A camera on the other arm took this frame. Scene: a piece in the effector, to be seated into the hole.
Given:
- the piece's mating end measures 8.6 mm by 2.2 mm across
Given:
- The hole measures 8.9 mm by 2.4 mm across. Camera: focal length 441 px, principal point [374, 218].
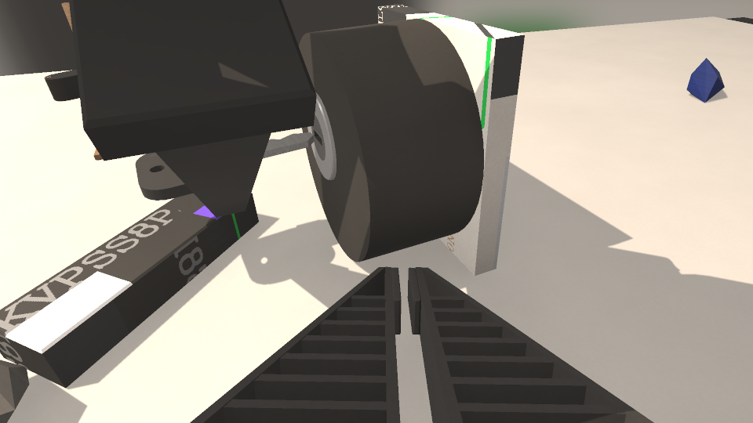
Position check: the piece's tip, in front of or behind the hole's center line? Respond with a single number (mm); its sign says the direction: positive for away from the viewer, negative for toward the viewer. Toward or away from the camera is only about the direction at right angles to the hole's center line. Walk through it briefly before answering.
Tip at [312, 136], hole at [318, 137]
Gap along the axis ≈ 0.9 mm
Pushed straight in, it lands at [315, 136]
Its miss has a component of 2.7 px away from the viewer
Scale that way ≈ 0.67 px/mm
Offset = 2.7 / 0.67 = 4.0 mm
Answer: 4.0
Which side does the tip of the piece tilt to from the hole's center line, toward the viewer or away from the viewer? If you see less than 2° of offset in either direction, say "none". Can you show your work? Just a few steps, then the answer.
Tip at [312, 136]
50 mm back along its center line: [144, 177]
If it were straight, that would be at [143, 170]
The difference has a component of 2.5 px toward the viewer
At about 0.58 px/mm, that's 2.5 / 0.58 = 4.3 mm
Its tail end leans asin(4.3 / 50) = 5° that way, so its tip points away from the viewer
Answer: away
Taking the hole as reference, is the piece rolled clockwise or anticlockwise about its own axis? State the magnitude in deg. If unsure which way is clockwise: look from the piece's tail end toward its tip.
clockwise, 2°
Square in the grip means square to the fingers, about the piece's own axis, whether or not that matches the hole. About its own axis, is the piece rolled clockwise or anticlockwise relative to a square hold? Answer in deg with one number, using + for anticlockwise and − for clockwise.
31
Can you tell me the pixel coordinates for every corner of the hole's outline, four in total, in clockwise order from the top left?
[313, 129], [321, 138], [322, 146], [314, 136]
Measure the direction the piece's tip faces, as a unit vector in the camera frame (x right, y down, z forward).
[0.88, -0.29, 0.36]
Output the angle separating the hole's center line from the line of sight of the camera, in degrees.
78°
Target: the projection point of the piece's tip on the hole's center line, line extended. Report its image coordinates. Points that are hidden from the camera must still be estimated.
[315, 138]
